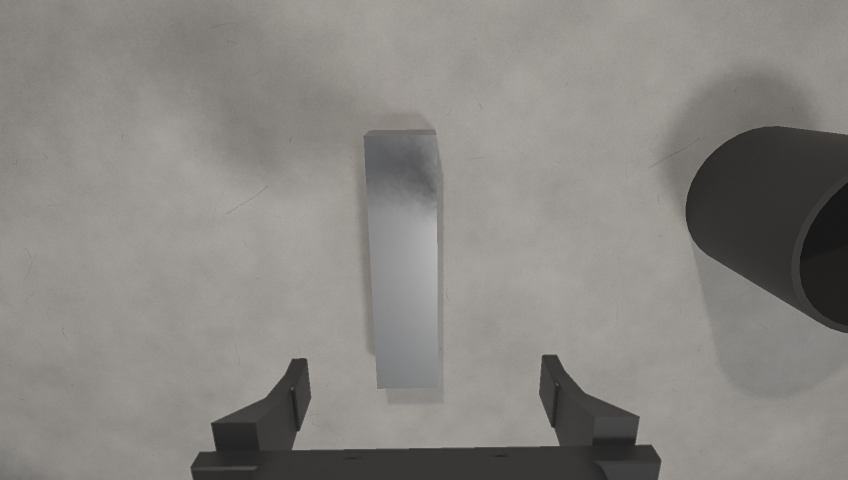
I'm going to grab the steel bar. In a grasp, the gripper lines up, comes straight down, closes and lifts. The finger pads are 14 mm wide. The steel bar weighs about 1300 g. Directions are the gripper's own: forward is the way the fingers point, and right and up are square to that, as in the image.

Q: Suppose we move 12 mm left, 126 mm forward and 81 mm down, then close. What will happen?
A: It swings in the fingers, since they grip too far from its center of mass.
